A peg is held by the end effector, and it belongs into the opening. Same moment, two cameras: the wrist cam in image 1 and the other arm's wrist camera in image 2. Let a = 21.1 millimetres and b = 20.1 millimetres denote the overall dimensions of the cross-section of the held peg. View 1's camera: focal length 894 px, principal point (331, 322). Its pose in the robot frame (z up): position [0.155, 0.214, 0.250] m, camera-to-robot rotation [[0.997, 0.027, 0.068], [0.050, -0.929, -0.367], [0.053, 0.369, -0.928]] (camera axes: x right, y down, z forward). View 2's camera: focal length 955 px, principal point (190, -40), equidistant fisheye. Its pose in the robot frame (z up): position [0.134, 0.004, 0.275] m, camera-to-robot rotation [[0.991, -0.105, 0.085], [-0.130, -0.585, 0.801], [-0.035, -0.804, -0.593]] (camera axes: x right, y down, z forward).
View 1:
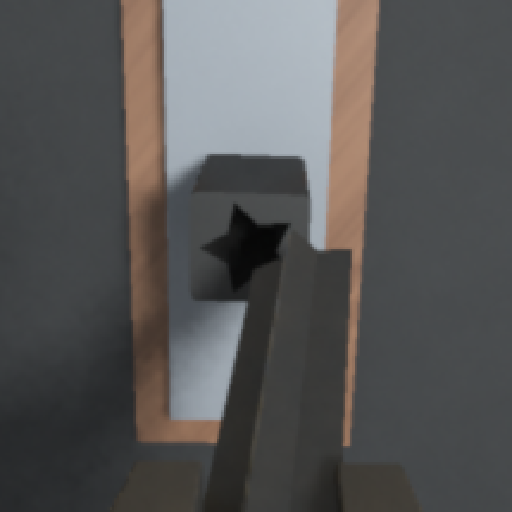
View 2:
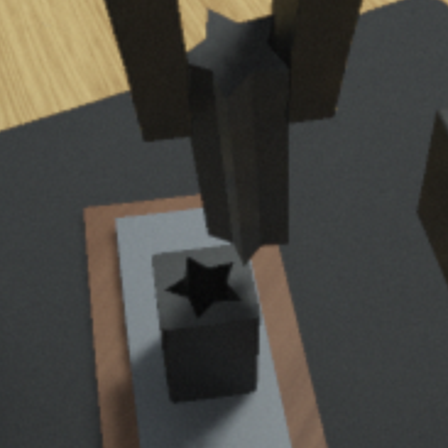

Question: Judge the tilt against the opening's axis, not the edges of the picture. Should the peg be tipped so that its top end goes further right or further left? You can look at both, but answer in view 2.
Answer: right
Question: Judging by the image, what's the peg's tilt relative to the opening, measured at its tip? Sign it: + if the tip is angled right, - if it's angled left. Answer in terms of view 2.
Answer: 2.7°
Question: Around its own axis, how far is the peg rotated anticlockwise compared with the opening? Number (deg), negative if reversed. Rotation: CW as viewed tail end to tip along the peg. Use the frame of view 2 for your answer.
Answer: 0.4
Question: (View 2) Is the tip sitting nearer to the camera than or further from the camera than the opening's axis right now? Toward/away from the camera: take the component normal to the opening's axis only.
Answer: Further
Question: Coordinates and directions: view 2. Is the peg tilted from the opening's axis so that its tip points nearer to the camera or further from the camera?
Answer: Further
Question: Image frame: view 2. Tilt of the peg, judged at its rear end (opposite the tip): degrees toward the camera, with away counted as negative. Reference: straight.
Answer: 14.4°
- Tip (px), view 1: (307, 273)
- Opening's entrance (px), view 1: (249, 249)
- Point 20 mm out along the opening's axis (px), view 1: (246, 277)
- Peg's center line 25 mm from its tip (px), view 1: (298, 345)
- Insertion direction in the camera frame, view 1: [-0.05, -0.37, 0.93]
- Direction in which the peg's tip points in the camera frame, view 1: [0.04, -0.58, 0.82]
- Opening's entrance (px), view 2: (204, 285)
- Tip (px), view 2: (249, 228)
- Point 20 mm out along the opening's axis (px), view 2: (202, 242)
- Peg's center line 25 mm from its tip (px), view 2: (246, 187)
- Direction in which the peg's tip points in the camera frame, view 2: [0.09, 0.63, 0.77]
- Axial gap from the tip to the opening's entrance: 2.13 cm
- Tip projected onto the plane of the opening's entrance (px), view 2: (248, 274)
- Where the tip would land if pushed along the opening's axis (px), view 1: (304, 243)
